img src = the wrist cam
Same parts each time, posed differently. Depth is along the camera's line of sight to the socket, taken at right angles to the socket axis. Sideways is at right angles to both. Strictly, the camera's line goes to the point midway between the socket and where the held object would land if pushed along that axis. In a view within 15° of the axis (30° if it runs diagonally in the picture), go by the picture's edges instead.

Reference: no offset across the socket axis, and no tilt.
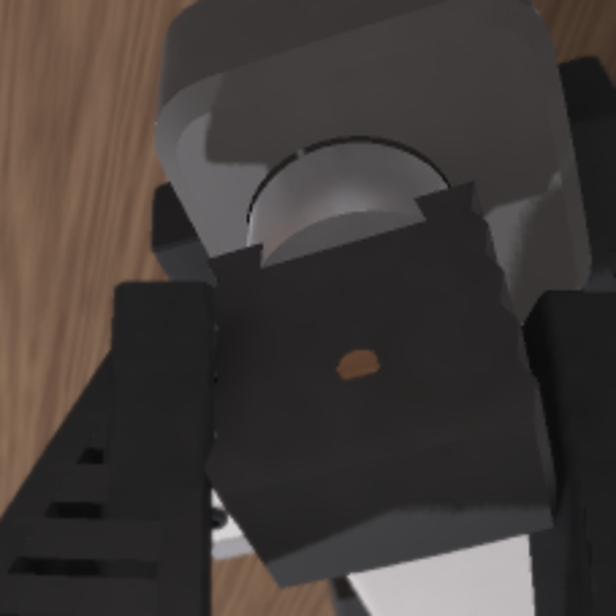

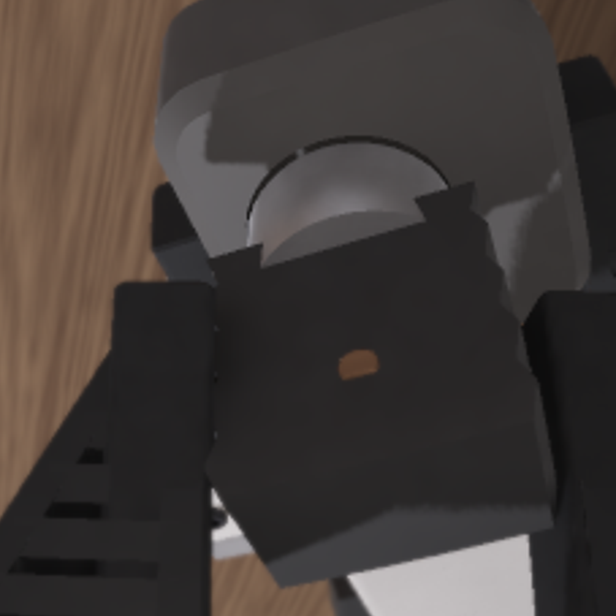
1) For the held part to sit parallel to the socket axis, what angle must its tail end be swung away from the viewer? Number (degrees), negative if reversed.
0
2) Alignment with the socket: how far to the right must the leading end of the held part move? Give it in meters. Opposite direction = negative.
0.0000
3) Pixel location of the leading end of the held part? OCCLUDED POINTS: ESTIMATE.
(352, 225)

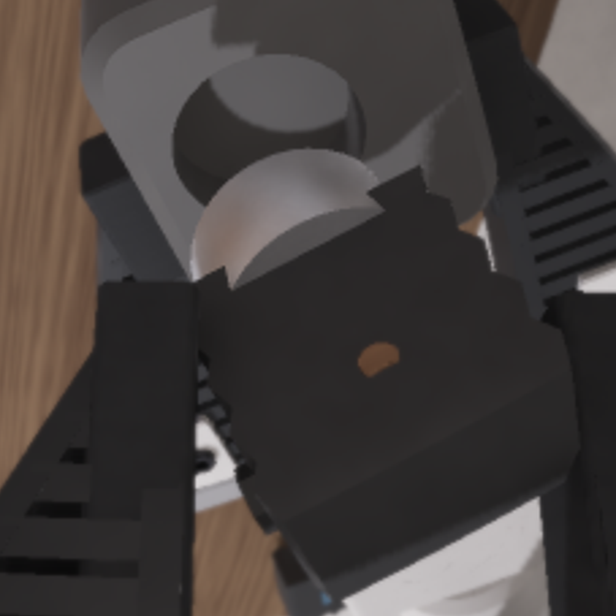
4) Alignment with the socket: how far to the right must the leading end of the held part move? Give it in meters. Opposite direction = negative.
0.0011
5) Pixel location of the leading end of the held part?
(288, 235)

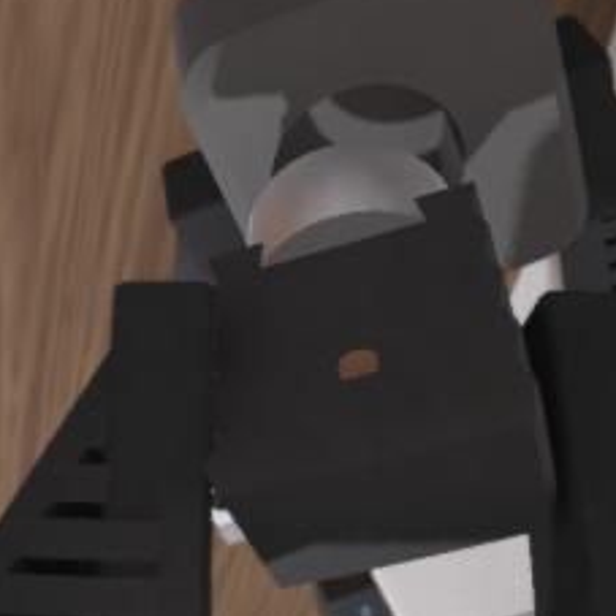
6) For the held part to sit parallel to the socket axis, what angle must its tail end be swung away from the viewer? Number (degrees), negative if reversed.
0
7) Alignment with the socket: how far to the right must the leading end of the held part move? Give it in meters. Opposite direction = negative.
0.0040
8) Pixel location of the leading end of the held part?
(352, 225)

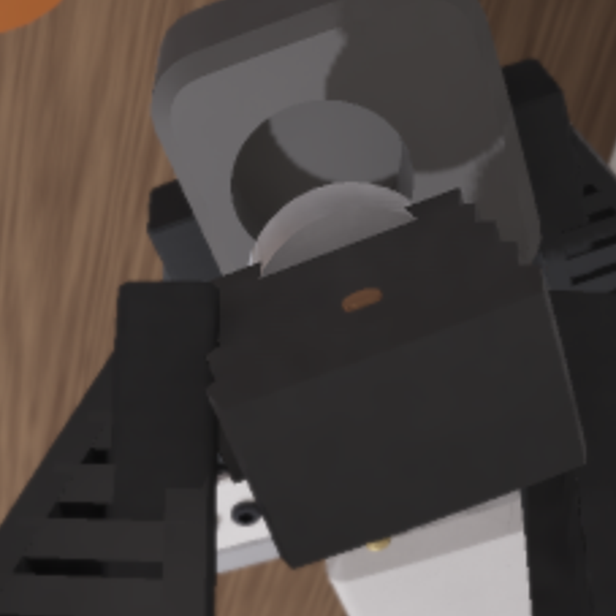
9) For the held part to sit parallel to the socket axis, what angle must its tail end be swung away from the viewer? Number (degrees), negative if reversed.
12
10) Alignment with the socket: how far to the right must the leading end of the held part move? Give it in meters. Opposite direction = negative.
-0.0004
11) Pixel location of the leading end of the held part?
(347, 279)

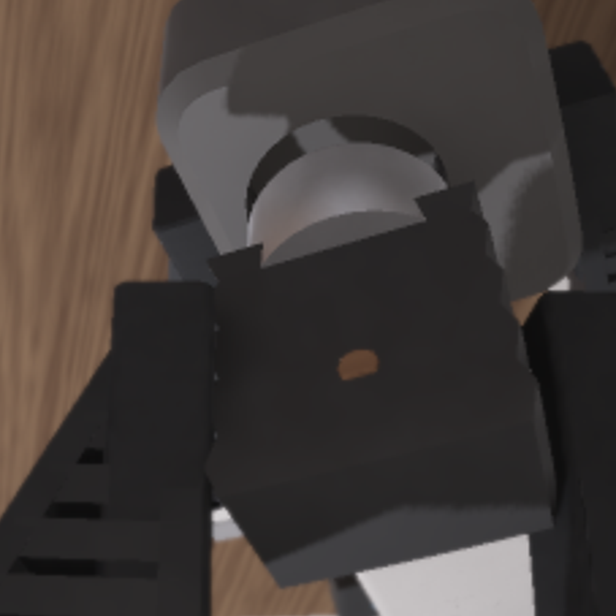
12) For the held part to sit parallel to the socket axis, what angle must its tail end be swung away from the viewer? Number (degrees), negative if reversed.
0
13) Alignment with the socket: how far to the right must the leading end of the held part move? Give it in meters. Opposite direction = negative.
0.0000
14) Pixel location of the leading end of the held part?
(352, 225)

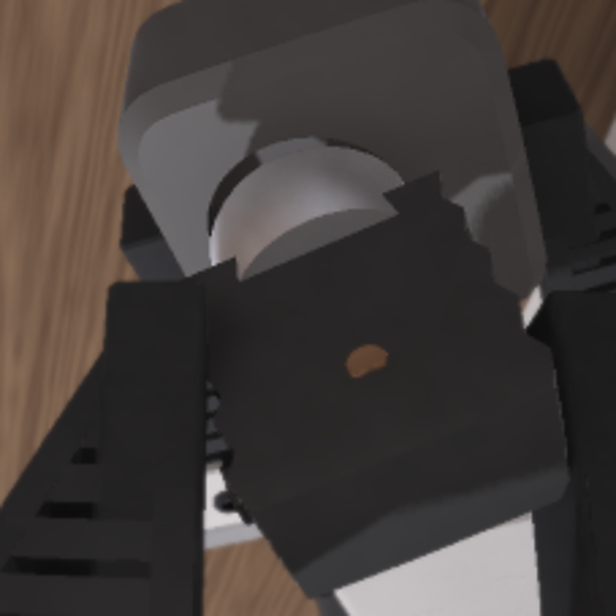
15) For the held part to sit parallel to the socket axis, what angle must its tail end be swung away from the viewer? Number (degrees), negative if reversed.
1
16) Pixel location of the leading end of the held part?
(311, 231)
